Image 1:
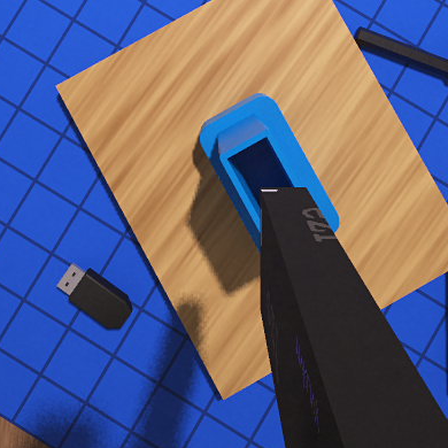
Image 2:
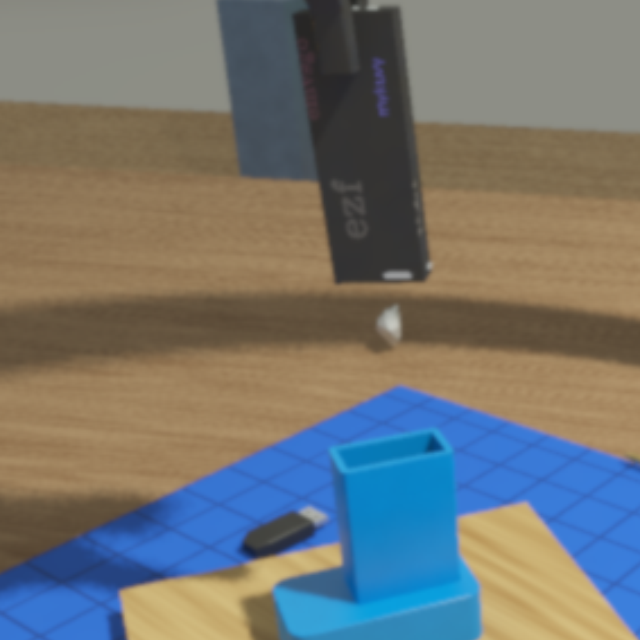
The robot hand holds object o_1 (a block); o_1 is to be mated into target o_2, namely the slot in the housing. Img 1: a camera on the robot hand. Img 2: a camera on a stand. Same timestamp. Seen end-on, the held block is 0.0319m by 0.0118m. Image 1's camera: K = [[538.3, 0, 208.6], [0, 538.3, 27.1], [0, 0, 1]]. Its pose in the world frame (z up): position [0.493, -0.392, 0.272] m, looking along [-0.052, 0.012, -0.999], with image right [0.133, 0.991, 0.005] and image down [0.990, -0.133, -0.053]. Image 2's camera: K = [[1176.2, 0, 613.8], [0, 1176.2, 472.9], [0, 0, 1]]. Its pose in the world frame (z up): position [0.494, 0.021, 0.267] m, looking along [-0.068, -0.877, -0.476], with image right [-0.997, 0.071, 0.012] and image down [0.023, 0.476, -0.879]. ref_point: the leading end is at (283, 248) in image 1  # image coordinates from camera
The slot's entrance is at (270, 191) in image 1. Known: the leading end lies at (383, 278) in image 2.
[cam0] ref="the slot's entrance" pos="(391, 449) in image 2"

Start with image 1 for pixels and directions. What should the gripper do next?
Tilt the block's tail end 3° toward the top of the picture, pivoting on its leading end. Roll it 29° anticlockwise, as seen from its tail end. Shift the block 4.6 mm to the right. Then slide it straight in.

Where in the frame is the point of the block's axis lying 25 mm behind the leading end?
(299, 297)

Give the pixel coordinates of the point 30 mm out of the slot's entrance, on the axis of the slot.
(281, 214)

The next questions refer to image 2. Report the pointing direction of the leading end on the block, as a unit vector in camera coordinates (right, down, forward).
[0.04, 0.88, 0.47]

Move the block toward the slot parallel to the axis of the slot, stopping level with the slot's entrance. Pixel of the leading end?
(397, 444)

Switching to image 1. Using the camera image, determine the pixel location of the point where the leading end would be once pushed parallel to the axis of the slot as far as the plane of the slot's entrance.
(258, 187)
